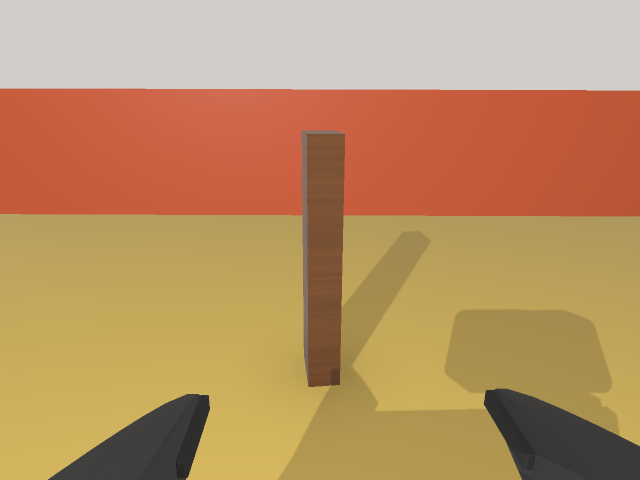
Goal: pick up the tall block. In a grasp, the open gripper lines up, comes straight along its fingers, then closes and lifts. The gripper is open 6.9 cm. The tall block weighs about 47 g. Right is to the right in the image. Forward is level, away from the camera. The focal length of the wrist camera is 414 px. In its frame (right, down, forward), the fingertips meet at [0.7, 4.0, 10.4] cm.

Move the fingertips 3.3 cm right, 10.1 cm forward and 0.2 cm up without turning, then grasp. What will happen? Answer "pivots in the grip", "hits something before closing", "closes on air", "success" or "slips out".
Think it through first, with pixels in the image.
Open fingertips: [332, 255] and [474, 254]
Their height above the table: 6.2 cm
Way in: a finger hits the tall block at [324, 270].
Answer: hits something before closing

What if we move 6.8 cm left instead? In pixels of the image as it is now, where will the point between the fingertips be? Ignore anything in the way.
[78, 398]
